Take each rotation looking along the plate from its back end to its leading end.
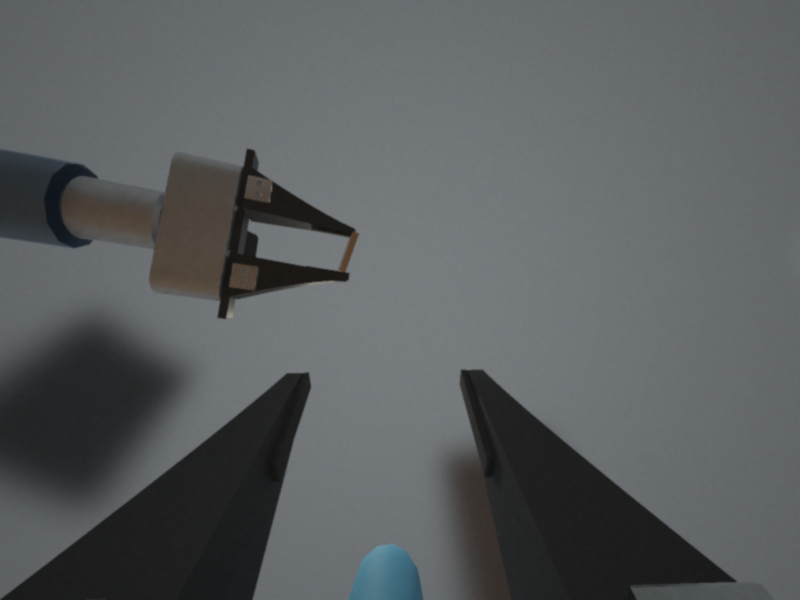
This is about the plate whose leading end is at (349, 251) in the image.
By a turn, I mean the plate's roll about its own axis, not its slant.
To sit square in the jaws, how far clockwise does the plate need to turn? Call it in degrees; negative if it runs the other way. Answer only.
11.0
